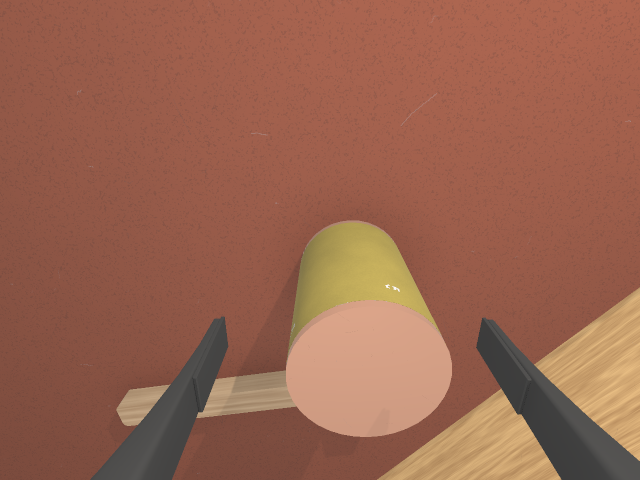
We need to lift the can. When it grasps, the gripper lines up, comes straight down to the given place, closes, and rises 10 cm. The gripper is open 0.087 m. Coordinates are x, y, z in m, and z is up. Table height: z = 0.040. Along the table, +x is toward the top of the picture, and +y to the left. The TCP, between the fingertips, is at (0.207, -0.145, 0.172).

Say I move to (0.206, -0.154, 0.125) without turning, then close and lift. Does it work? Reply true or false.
false

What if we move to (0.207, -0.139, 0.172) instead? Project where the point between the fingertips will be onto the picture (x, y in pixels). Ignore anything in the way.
(335, 331)

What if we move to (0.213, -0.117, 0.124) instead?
(286, 256)

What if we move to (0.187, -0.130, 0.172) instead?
(309, 376)

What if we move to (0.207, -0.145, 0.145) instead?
(347, 292)

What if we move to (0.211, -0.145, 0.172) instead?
(354, 321)

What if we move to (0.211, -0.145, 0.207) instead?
(363, 407)

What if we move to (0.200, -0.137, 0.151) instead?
(330, 313)
